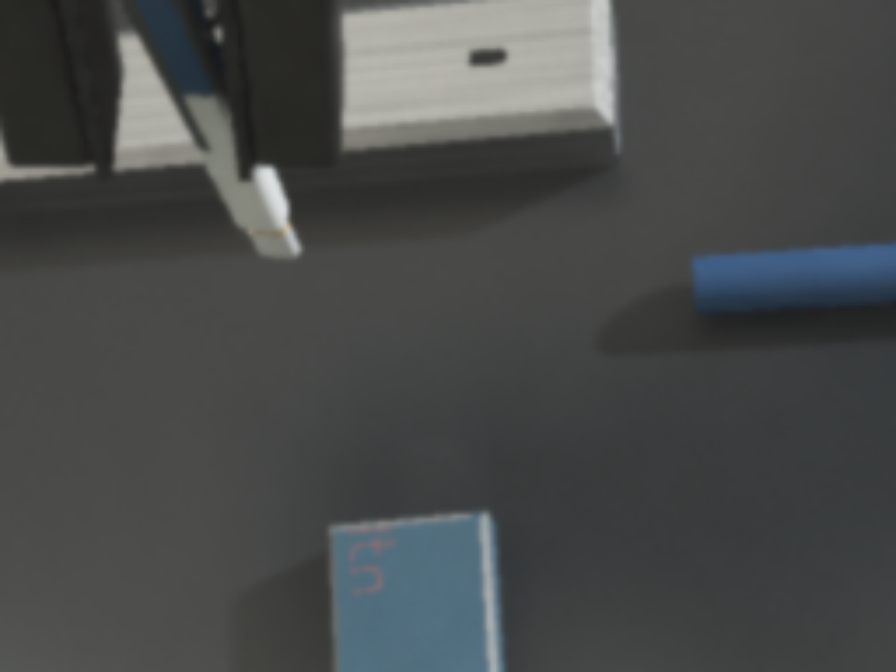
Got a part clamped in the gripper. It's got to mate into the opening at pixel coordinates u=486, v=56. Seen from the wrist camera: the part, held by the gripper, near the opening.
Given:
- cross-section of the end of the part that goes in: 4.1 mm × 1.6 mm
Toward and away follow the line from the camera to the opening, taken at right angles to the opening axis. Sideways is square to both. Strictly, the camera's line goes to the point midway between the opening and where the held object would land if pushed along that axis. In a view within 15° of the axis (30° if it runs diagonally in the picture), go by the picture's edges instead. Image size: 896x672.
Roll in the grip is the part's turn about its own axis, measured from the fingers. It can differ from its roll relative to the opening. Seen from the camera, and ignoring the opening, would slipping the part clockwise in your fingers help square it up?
No

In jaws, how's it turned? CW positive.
+13.2°

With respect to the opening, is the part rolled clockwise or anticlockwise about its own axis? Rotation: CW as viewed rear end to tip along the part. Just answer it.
Clockwise

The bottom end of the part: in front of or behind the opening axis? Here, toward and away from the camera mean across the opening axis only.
In front

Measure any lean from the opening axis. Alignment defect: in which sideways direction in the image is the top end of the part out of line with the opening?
Right

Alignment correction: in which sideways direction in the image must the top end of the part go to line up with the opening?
Left

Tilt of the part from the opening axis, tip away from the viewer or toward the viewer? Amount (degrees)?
Toward, 6.1 degrees

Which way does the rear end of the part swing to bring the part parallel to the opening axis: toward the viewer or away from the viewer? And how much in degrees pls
Toward, 6.1 degrees

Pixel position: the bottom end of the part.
[278, 249]

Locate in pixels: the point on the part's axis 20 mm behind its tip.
[224, 135]

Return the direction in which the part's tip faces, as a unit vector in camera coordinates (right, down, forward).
[0.17, 0.40, 0.90]

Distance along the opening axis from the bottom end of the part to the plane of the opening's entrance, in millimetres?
21.6 mm

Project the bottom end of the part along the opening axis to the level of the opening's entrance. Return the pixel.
[328, 328]
